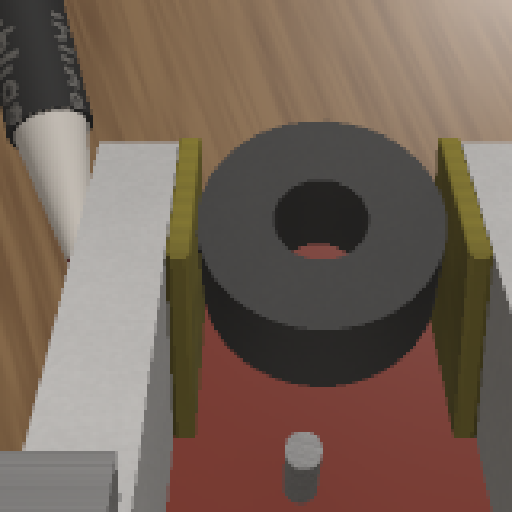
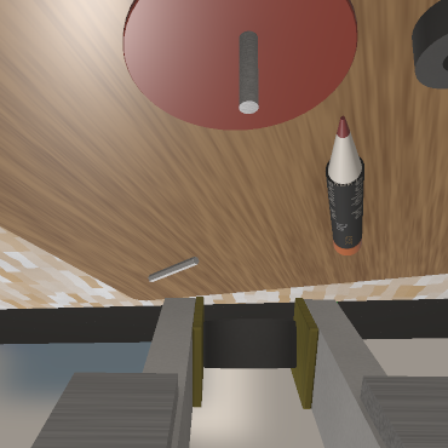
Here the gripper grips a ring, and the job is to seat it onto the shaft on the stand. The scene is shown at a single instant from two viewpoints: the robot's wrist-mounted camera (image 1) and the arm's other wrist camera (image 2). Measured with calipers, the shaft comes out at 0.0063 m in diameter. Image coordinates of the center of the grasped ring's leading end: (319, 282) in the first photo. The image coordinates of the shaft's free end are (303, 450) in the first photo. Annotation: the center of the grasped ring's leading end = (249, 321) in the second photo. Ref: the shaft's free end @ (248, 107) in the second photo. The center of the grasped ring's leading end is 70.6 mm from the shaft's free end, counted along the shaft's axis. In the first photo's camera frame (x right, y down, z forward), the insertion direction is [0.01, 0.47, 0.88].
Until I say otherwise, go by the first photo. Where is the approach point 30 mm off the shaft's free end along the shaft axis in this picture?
(309, 398)
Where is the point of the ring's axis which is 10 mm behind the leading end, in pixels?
(320, 235)
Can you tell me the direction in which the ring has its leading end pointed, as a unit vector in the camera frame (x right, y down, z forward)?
[0.03, 0.61, 0.79]
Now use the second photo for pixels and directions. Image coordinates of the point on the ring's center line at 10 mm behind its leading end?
(249, 355)
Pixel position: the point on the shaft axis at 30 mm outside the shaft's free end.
(249, 192)
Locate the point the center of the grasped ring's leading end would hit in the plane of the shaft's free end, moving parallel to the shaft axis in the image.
(248, 111)
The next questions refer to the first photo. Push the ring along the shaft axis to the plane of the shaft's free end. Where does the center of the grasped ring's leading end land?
(303, 438)
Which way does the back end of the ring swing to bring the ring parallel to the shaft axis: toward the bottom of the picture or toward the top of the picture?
Down
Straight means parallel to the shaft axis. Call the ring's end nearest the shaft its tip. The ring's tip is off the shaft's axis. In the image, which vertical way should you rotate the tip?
Up
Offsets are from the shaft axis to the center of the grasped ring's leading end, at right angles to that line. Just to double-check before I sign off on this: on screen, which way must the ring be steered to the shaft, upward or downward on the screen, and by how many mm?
Downward, 2 mm
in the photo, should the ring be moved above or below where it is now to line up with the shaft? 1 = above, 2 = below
2
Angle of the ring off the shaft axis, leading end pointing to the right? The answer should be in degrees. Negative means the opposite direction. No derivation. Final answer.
1
